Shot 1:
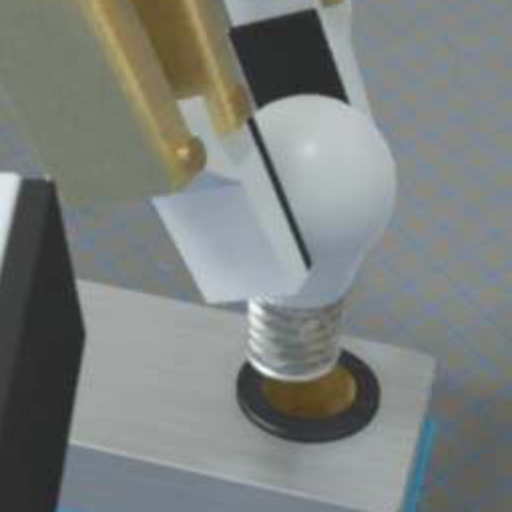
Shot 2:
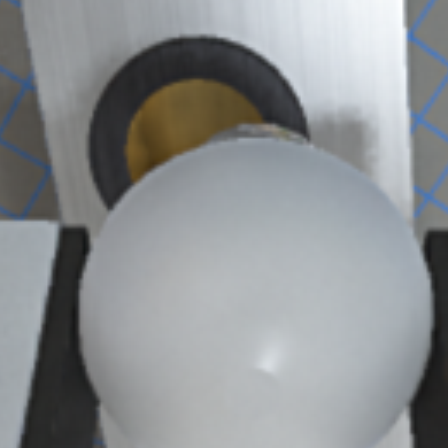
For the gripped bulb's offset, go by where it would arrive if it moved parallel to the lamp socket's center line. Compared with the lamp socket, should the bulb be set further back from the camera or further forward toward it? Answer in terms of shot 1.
Further back

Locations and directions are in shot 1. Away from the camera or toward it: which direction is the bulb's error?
Toward the camera.

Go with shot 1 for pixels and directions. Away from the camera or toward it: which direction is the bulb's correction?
Away from the camera.

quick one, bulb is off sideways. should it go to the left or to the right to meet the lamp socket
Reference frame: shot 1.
to the right

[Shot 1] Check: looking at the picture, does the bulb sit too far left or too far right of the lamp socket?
Too far left

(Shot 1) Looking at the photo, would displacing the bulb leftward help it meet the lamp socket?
No
